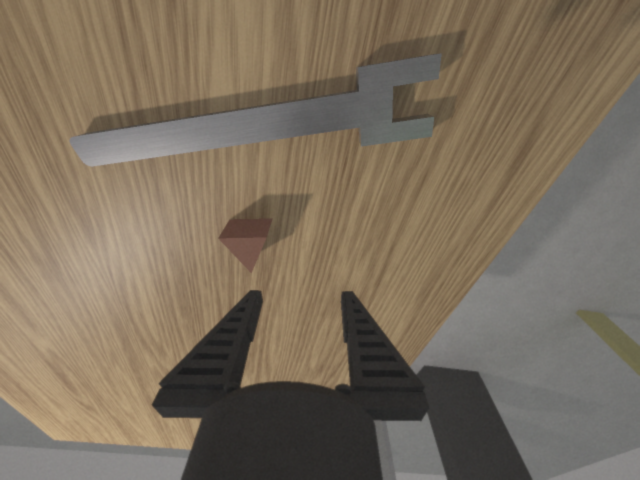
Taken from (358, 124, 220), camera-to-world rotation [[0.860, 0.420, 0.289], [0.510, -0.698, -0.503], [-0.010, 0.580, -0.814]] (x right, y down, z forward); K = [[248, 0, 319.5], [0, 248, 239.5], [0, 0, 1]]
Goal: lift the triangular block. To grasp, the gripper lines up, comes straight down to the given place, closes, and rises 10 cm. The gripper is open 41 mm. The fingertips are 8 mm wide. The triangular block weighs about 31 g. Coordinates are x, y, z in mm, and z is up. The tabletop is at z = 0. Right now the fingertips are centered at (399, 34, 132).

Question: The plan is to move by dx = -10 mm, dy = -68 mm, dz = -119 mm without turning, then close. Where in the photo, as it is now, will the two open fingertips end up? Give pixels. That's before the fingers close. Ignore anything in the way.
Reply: (250, 242) and (289, 243)

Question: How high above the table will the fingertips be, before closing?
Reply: 13 mm

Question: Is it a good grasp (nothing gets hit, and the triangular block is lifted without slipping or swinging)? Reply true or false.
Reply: false

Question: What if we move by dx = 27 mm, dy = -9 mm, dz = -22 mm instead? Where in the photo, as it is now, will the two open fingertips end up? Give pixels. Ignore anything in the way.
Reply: (302, 292) and (365, 293)

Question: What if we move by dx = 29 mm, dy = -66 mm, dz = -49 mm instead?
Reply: (274, 309) and (323, 309)

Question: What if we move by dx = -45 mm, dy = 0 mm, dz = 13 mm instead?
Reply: (158, 280) and (254, 281)

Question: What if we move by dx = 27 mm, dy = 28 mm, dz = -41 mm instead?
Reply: (333, 235) and (398, 235)

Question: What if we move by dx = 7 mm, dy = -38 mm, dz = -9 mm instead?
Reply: (251, 323) and (316, 324)

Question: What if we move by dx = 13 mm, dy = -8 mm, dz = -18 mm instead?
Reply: (283, 288) and (350, 289)

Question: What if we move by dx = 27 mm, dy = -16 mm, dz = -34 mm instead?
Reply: (298, 285) and (357, 286)

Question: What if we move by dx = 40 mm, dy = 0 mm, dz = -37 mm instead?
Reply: (327, 275) and (386, 276)
